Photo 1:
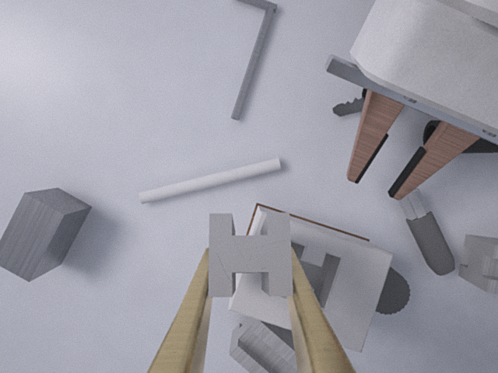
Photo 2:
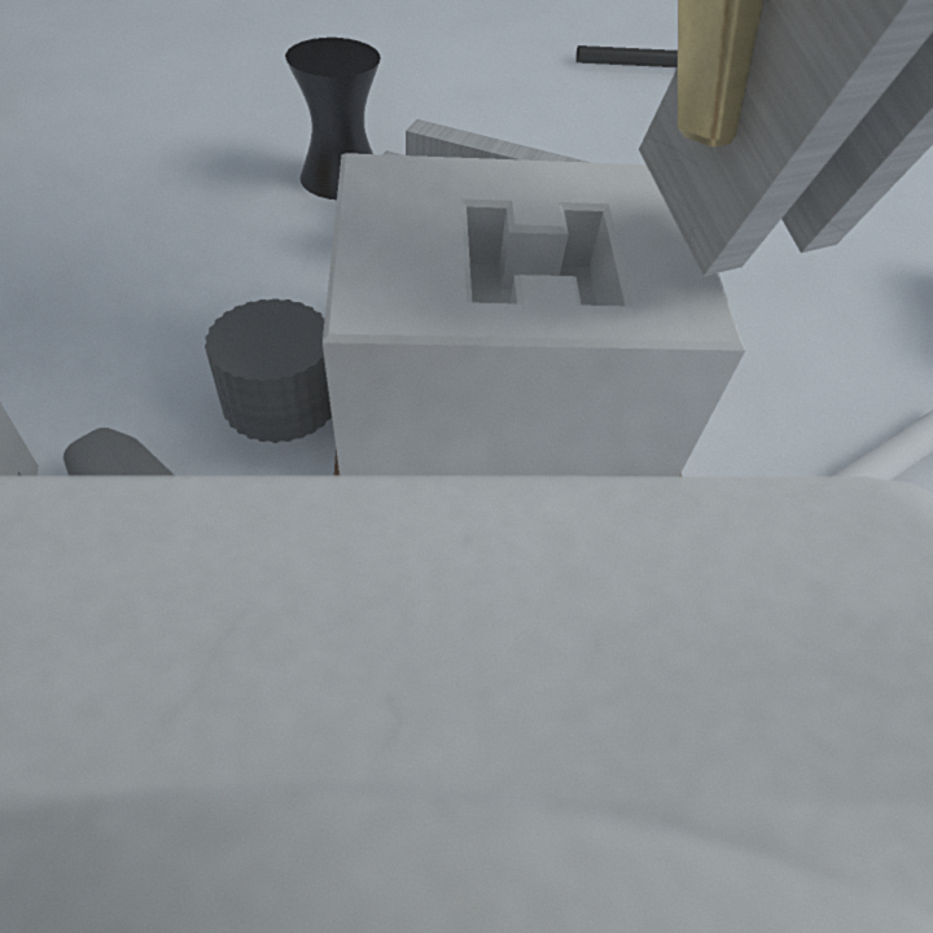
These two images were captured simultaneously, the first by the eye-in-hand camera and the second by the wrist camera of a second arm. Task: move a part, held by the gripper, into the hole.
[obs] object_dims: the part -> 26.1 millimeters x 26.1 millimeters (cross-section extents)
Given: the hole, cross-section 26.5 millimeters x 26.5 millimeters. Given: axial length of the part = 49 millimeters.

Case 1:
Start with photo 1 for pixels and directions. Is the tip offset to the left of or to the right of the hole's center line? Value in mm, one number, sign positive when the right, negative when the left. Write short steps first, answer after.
Tip at [248, 260], hole at [307, 275]
Gap along the axis ≈ 12.8 mm
Pushed straight in, it lands at [248, 254]
Its miss has a component of 59.3 px to the left
Scale that way ≈ 2.03 px/mm
Offset = 59.3 / 2.03 = 29.2 mm
So: -29.2
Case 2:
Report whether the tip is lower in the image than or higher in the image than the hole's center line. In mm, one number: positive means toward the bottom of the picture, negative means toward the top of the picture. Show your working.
Tip at [248, 260], hole at [307, 275]
Gap along the axis ≈ 12.8 mm
Pushed straight in, it lands at [248, 254]
Its miss has a component of 21.3 px toward the top of the picture
Scale that way ≈ 2.02 px/mm
Offset = 21.3 / 2.02 = 10.5 mm
So: -10.5
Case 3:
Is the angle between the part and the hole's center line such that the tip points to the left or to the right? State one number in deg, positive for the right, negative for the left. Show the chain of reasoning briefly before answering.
Tip at [248, 260]
30 mm back along its center line: [249, 256]
If it were straight, that would be at [248, 278]
The difference has a component of 1.0 px to the right
At about 2.71 px/mm, that's 1.0 / 2.71 = 0.4 mm
Its tail end leans asin(0.4 / 30) = 1° that way, so its tip points to the left
So: -1
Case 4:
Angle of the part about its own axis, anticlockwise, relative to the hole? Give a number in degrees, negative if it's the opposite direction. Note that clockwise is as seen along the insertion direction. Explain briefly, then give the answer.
Across its tip, its midline runs from [219, 260] to [276, 259]
Matched to the hole, that would run from [221, 251] to [275, 269]
So it's rolled about 19° anticlockwise
So: 19
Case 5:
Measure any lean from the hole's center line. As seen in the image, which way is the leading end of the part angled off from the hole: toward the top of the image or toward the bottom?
bottom
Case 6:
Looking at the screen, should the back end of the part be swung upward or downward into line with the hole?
downward
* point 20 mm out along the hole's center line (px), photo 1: [315, 287]
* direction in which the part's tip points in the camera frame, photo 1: [-0.01, 0.25, 0.97]
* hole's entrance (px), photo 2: [542, 249]
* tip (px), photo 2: [737, 196]
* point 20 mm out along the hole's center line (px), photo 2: [561, 146]
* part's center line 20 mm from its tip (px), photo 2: [803, 100]
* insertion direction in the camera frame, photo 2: [-0.06, 0.57, 0.82]
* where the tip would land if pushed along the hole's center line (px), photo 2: [711, 257]
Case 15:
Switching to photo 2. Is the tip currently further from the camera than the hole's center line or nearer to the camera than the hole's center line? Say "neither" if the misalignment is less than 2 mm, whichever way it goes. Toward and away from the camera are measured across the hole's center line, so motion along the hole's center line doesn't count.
further
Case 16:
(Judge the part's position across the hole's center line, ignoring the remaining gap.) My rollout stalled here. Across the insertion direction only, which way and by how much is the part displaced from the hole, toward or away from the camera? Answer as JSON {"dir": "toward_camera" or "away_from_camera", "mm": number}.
{"dir": "away_from_camera", "mm": 9.7}
